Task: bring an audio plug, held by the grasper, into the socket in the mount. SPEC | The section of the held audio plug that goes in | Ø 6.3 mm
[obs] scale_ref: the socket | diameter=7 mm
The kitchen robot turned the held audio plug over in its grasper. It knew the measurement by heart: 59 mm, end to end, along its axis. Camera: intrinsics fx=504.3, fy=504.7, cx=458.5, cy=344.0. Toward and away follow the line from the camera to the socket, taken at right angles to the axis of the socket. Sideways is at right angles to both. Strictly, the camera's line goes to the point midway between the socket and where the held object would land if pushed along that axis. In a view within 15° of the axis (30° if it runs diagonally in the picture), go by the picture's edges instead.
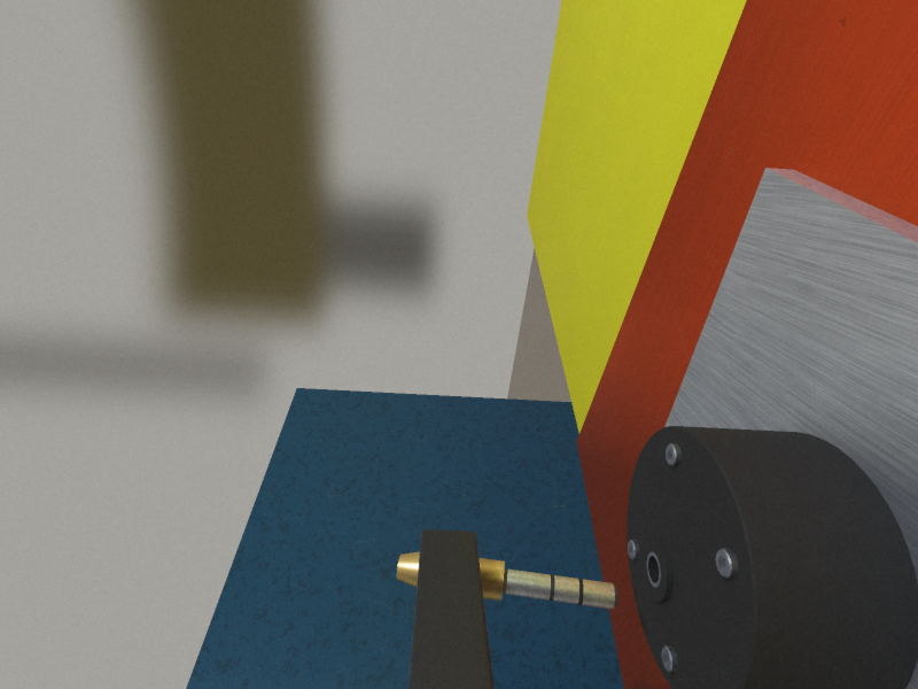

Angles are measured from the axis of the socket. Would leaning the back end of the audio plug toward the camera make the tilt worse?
No

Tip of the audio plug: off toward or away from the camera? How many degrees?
Toward, 7°

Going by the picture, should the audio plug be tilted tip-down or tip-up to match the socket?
tip-up

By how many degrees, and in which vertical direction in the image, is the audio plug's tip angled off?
5° down

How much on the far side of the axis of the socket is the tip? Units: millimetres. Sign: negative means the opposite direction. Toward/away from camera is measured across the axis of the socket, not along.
-4.0

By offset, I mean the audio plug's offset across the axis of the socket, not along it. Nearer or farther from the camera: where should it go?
farther

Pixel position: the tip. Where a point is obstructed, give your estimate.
[616, 596]

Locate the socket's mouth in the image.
[653, 569]

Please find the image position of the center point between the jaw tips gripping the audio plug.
[446, 568]

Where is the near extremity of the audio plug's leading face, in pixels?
[617, 596]

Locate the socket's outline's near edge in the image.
[658, 569]

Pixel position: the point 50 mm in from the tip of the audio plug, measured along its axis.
[430, 571]

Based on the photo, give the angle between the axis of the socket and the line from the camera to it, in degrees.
67°

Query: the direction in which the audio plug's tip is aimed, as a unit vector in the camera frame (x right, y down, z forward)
[0.99, 0.09, -0.11]

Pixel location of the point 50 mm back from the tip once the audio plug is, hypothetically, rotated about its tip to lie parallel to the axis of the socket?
[427, 589]

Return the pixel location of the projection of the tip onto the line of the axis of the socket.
[608, 567]

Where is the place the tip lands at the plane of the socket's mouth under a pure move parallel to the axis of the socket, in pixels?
[663, 598]
